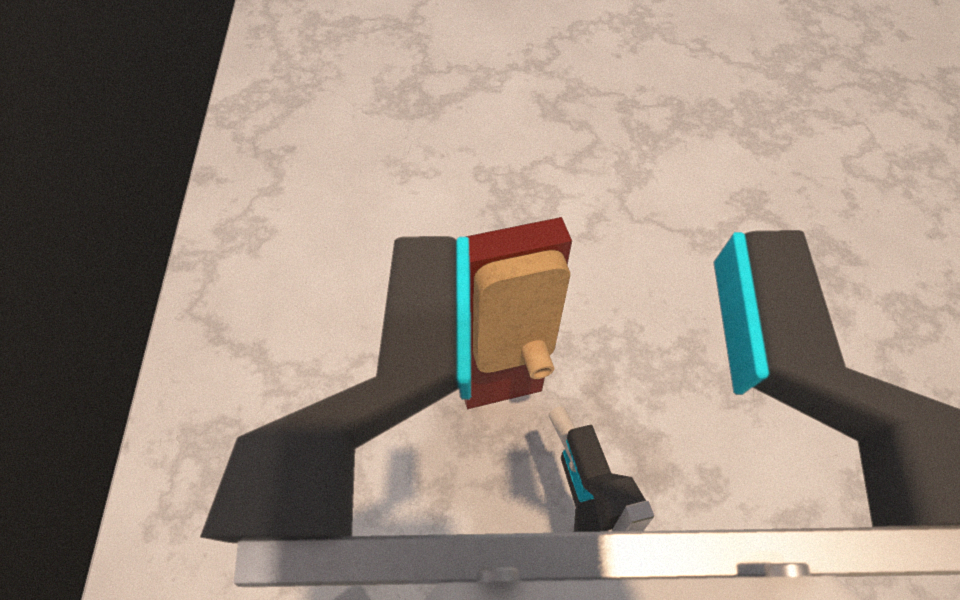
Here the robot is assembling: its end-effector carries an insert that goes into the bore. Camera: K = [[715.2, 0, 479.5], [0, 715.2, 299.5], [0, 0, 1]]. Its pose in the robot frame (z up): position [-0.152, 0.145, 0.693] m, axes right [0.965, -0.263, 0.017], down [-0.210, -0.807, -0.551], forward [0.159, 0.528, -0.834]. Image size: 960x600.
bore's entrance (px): (542, 372)
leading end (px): (556, 412)
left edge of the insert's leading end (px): (548, 416)
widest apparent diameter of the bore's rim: 18 px
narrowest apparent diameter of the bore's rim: 8 px
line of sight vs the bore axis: 65.2°
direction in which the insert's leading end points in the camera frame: [-0.34, -0.71, 0.62]
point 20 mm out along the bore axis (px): (556, 412)
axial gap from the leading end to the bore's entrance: 20 mm
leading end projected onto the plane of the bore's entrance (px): (542, 372)
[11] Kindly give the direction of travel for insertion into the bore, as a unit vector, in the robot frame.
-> [0.00, 1.00, 0.00]
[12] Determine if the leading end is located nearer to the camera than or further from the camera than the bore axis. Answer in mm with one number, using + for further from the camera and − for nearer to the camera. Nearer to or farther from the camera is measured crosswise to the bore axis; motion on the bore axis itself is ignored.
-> -1
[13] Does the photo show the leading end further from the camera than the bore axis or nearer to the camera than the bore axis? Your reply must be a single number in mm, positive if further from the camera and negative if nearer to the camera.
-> -1
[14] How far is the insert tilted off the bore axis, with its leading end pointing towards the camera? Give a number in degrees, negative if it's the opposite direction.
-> -6.5
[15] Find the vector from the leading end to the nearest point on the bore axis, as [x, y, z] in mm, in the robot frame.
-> [0.0, 0.0, -0.6]
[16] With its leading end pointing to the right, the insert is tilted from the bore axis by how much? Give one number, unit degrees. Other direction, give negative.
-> -6.4
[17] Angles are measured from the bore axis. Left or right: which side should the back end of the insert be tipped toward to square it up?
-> Left
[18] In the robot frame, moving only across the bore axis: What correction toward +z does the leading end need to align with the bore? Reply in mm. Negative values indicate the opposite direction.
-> -1
